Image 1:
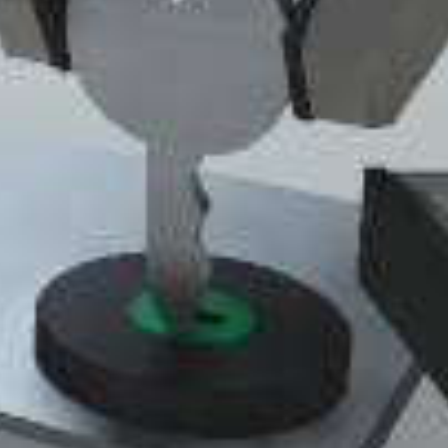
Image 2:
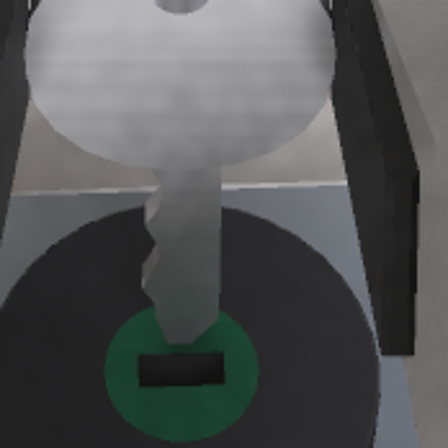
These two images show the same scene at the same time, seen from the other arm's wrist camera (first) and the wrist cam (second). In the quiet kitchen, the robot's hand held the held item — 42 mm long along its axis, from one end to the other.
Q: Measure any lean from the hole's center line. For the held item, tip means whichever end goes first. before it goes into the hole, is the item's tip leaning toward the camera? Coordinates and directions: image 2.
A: yes

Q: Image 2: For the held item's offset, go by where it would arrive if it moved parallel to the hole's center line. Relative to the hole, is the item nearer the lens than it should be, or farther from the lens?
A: Farther

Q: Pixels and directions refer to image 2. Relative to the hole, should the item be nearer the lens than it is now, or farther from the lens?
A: Nearer
